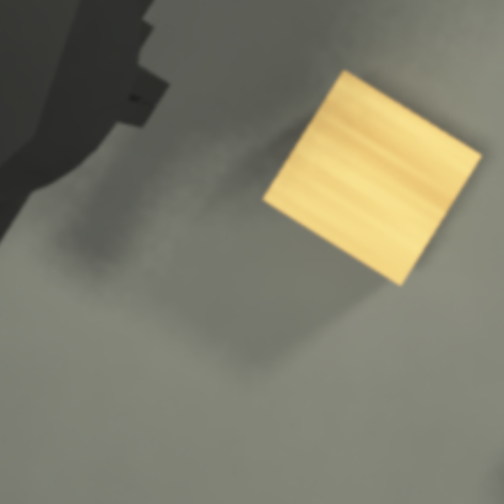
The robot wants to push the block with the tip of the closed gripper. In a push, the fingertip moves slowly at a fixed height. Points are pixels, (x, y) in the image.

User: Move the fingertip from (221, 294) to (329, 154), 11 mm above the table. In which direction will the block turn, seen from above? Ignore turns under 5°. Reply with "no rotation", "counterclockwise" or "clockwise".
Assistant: clockwise
